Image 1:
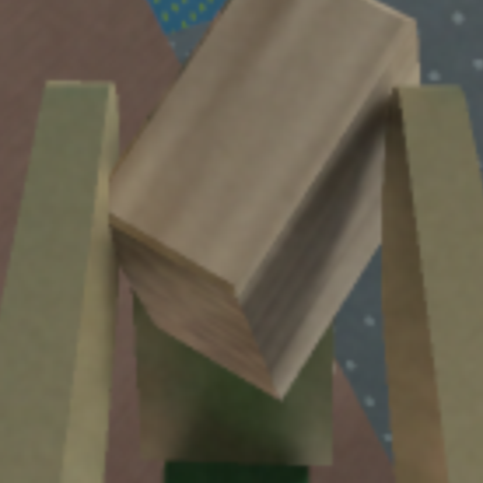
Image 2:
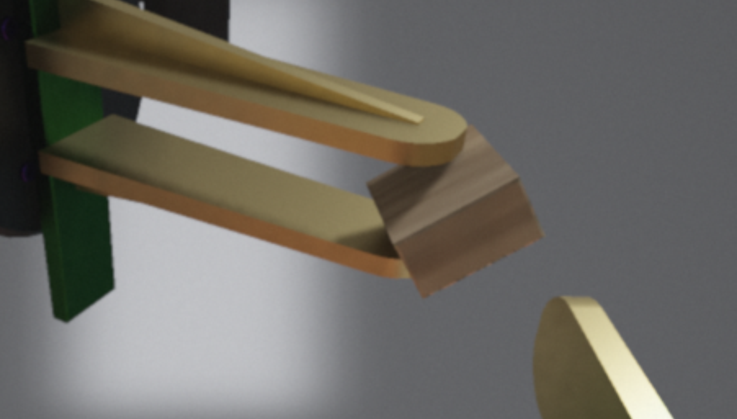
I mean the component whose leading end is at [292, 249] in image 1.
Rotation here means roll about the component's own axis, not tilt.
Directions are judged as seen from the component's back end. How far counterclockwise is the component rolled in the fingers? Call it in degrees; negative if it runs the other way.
-31.9

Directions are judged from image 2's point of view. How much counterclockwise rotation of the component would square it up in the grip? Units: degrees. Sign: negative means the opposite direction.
-31.9

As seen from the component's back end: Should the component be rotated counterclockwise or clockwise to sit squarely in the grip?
Counterclockwise
